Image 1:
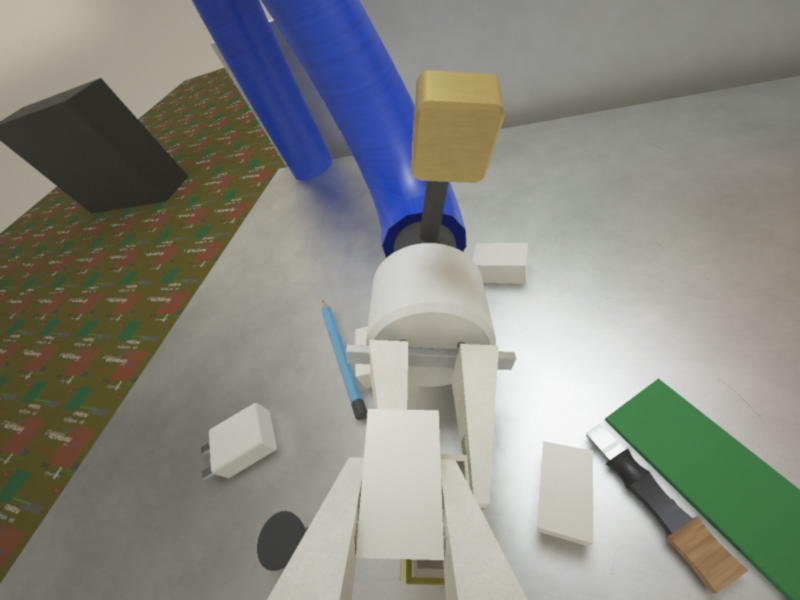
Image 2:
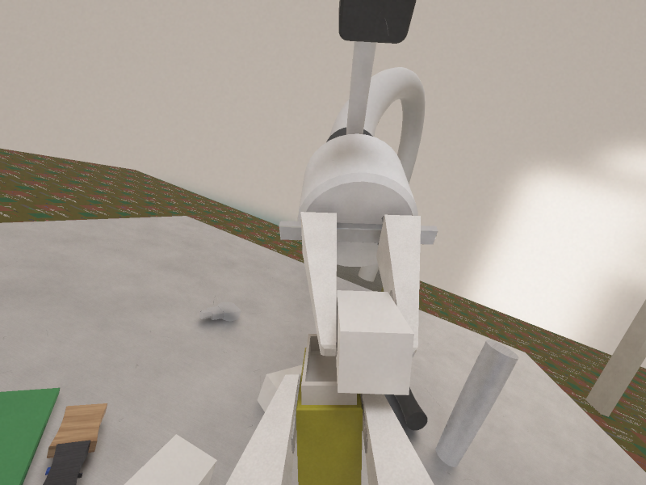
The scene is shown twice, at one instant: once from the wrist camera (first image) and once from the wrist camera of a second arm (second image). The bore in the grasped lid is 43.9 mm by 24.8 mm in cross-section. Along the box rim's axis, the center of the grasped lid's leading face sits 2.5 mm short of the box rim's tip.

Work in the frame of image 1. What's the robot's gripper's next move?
Tilt the grasped lid's rear end 2° right, pivoting on its leading end. Shift the grasped lid 17 mm right and 8 mm toward the bottom of the picture. Then guide it straight on.
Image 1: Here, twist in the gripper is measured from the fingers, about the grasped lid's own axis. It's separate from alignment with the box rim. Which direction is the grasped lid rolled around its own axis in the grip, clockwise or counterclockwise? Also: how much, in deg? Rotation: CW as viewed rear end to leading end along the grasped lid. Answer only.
0°
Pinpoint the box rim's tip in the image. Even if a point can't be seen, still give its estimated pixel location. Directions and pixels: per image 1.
(442, 510)
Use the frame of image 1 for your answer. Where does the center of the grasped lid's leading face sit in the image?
(401, 487)
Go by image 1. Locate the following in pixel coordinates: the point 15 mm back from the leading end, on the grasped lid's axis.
(401, 481)
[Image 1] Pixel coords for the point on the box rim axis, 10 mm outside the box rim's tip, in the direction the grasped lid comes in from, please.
(446, 506)
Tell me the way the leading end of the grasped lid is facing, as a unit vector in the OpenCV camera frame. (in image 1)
[-0.01, 0.59, 0.81]
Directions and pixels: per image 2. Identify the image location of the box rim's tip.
(329, 355)
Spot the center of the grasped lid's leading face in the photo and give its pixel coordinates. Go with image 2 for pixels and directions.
(365, 359)
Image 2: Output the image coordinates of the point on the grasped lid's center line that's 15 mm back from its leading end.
(367, 329)
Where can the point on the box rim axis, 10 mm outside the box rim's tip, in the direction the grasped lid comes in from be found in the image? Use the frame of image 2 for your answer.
(328, 337)
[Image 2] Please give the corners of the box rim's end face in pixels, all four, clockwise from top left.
(308, 333), (349, 333), (357, 385), (301, 385)
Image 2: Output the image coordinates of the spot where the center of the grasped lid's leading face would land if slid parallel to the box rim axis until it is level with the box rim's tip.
(365, 364)
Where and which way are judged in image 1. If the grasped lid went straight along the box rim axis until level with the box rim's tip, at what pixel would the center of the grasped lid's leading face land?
(401, 488)
